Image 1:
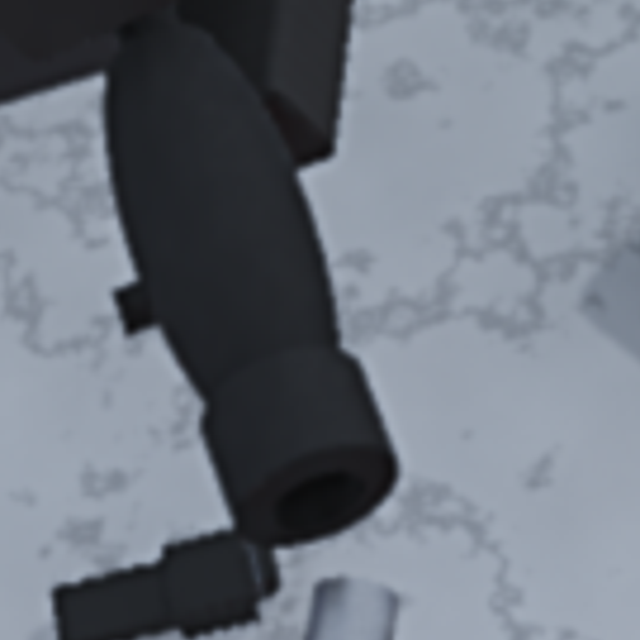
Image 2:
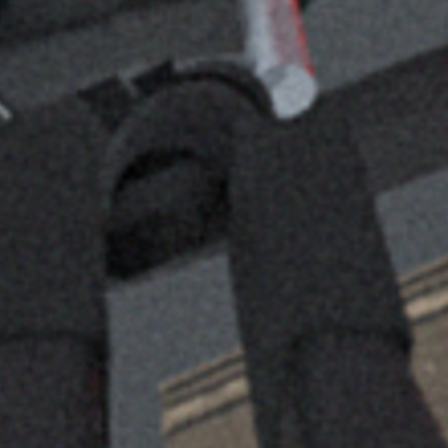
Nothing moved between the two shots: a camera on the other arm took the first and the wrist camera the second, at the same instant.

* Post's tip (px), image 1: (356, 595)
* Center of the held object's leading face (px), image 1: (318, 501)
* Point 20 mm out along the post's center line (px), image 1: (400, 346)
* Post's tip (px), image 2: (284, 91)
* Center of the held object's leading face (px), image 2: (215, 120)
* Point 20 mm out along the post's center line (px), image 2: (308, 212)
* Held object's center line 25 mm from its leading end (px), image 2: (187, 168)
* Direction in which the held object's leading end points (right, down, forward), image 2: [0.17, -0.19, 0.97]
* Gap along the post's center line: 3.8 mm
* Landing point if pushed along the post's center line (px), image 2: (212, 98)
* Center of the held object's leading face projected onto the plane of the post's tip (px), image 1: (308, 551)

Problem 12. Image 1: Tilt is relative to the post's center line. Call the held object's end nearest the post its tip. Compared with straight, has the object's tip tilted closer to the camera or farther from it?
Closer to the camera.

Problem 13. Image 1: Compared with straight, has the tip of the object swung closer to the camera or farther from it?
closer

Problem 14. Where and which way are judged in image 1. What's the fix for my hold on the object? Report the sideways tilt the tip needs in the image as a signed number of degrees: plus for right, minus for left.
-27°

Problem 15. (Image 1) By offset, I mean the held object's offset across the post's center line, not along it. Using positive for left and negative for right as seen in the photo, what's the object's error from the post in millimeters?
+3.9 mm

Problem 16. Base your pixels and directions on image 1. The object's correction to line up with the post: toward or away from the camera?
Away

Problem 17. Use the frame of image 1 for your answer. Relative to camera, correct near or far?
Far

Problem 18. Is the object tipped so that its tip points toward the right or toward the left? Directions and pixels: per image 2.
Its tip points toward the right.

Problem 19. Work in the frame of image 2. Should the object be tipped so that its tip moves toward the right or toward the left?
Its tip should move toward the left.
